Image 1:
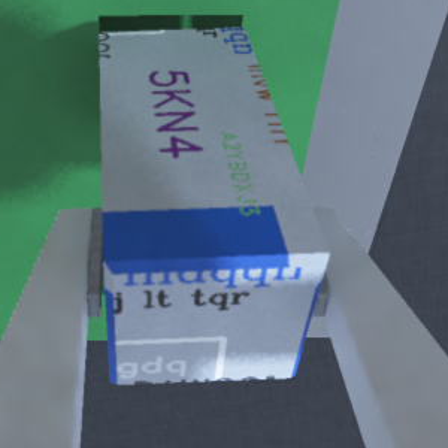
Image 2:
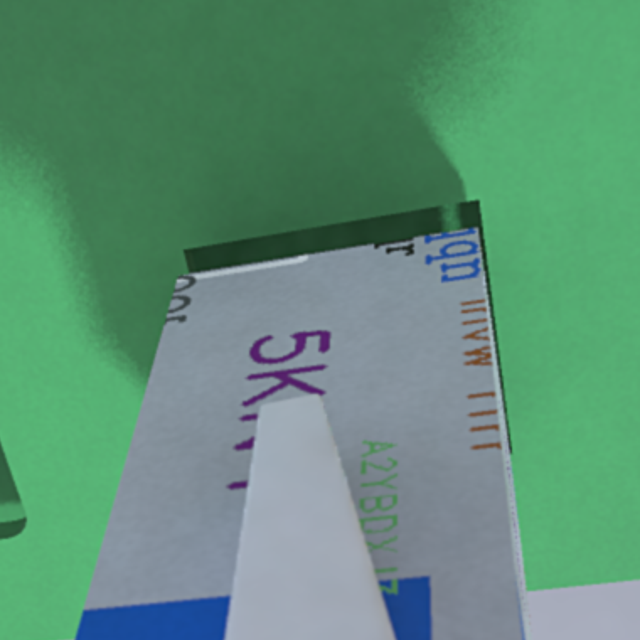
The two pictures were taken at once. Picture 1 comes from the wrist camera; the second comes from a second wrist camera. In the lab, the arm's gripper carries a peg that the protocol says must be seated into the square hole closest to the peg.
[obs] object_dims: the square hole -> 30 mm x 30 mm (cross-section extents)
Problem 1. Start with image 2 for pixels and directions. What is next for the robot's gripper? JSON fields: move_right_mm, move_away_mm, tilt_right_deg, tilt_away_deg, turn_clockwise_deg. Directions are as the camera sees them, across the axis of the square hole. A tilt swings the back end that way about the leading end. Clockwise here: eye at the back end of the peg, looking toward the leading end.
{"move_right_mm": 0.1, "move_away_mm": 0.0, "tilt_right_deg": 1, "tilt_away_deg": -3, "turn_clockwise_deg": 1}
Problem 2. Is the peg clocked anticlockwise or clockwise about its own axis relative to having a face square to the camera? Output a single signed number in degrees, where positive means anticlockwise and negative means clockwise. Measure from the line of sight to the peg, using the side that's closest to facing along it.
12.7
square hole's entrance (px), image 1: (168, 75)
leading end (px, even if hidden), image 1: (169, 85)
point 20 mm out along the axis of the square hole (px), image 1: (173, 131)
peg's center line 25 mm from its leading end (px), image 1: (182, 163)
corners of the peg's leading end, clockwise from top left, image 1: (105, 34), (236, 29), (225, 131), (108, 135)
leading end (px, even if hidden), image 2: (350, 372)
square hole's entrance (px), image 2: (352, 354)
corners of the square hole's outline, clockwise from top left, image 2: (183, 249), (479, 199), (512, 453), (243, 487)
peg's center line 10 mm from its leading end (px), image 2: (347, 427)
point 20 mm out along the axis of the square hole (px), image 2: (350, 457)
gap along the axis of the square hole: 3.8 mm
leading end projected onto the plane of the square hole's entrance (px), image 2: (351, 354)
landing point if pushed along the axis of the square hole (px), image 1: (168, 76)
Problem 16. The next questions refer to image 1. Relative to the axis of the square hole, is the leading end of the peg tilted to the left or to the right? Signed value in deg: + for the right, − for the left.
-2.2
